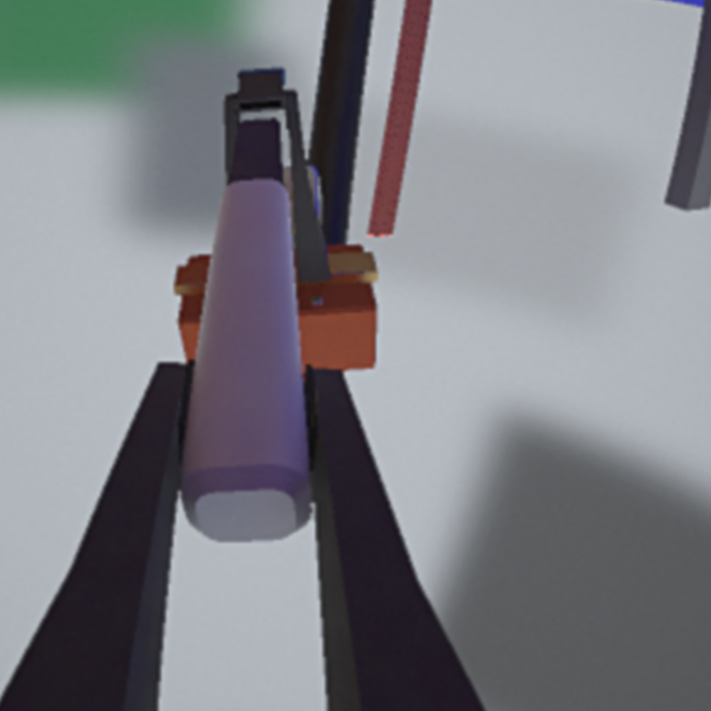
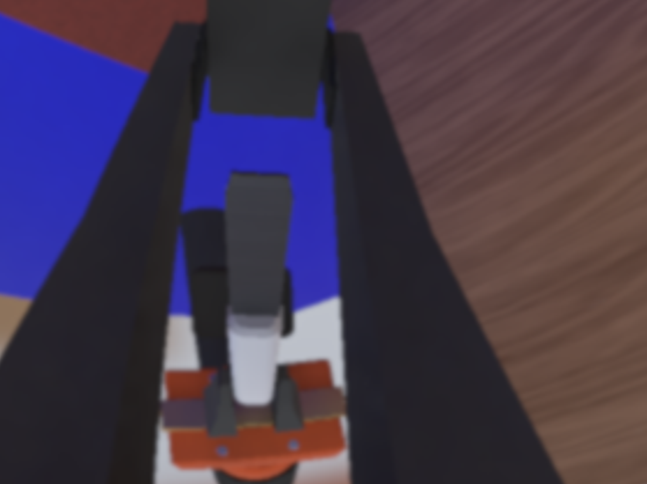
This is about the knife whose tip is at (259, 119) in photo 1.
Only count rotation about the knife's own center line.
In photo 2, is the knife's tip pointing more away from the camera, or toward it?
Toward

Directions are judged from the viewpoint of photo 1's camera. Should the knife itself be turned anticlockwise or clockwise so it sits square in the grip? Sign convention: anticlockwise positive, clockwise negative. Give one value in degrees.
-7.5
